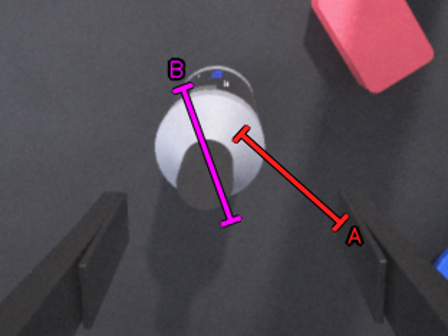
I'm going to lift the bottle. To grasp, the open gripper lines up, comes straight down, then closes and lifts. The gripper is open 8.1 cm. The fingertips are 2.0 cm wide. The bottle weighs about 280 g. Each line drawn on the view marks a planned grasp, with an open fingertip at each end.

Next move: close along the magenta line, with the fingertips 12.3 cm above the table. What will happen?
It's held firmly, and lifts cleanly.
